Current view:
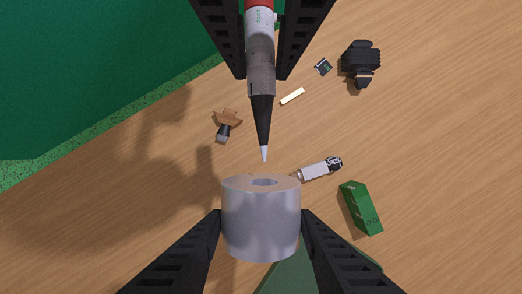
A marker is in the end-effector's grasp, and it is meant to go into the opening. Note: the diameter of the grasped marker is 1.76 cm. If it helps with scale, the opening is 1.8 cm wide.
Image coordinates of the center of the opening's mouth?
[263, 182]

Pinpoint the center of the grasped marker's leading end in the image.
[264, 161]

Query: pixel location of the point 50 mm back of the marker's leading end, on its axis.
[261, 80]

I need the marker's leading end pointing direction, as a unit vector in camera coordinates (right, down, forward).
[0.04, 1.00, 0.06]

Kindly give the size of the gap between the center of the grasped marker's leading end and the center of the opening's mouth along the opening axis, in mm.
13 mm

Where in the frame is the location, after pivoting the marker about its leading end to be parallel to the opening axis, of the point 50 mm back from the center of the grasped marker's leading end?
[264, 79]

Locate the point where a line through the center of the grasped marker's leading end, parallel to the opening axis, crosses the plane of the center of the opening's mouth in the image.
[264, 180]

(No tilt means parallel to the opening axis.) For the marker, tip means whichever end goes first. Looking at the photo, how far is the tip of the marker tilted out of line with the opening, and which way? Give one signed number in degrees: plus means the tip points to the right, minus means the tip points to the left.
2.0°

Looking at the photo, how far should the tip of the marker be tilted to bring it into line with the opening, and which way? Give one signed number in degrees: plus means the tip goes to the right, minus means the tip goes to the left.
-2.0°

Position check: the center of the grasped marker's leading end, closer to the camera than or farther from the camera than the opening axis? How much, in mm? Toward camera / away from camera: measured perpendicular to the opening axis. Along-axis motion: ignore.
Hard to tell from this view: somewhere between 0 mm and 11 mm farther. I'd look again from closer, or from another side.
